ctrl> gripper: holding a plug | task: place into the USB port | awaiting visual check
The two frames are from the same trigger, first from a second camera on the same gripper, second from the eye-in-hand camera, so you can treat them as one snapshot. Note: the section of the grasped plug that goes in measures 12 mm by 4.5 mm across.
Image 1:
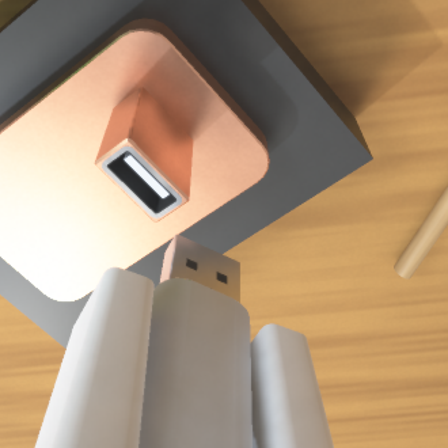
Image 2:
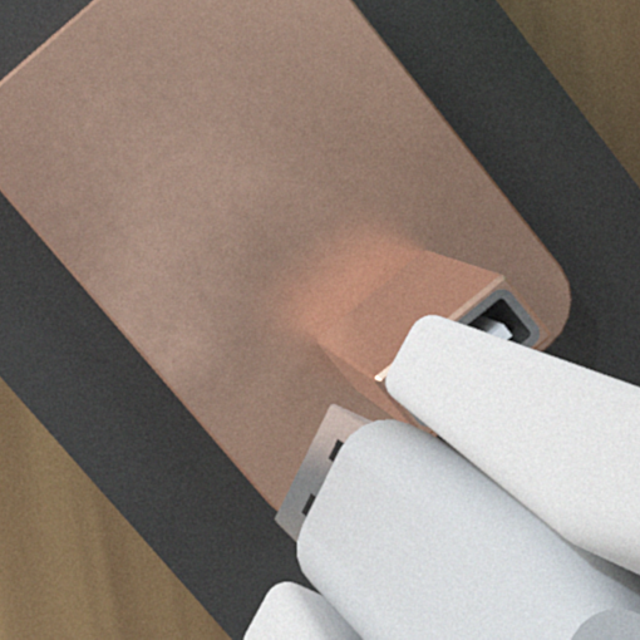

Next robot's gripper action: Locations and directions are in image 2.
Tilt the plug's back end 2 deg left and 2 deg toward the bottom of the picture, pivoting on its tip. Twist it 24 deg clockwise, as seen from its back end. Move the plug 13.2 mm right and 10.1 mm toward the top of the picture. Then push it straight in.
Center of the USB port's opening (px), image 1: (142, 183)
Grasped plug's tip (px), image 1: (202, 257)
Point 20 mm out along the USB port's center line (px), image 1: (124, 274)
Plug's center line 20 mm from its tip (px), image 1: (193, 357)
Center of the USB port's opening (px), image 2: (464, 358)
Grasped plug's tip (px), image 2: (323, 470)
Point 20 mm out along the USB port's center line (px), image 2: (575, 415)
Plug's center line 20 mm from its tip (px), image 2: (415, 543)
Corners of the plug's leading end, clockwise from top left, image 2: (330, 402), (373, 421), (315, 538), (272, 519)
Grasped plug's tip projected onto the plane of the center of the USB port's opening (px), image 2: (317, 465)
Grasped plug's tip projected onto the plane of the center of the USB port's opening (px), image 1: (203, 249)
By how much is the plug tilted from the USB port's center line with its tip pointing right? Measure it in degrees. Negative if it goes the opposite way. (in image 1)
2
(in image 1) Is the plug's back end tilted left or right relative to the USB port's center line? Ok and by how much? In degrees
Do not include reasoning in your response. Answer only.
2 deg left
